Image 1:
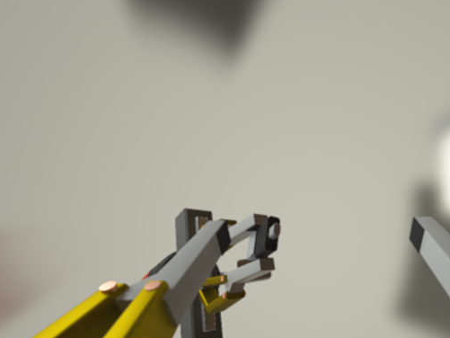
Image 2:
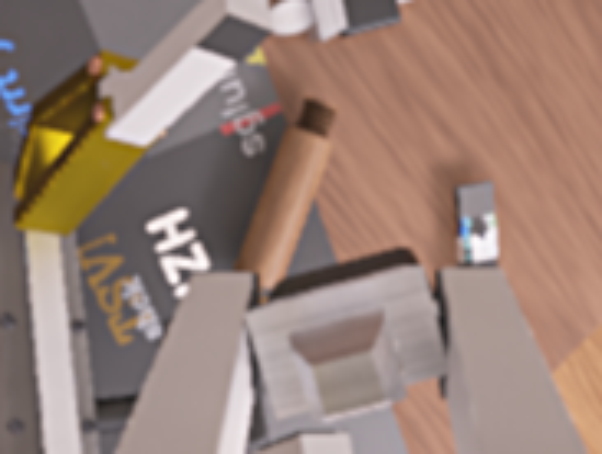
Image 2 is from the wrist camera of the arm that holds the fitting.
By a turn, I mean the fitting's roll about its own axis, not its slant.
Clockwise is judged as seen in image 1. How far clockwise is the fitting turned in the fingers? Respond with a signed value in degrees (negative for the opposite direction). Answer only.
+14.4

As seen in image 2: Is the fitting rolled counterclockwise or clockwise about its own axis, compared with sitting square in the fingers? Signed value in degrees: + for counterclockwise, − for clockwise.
+14.4

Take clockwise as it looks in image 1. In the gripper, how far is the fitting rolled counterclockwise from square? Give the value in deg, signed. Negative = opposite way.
-14.4
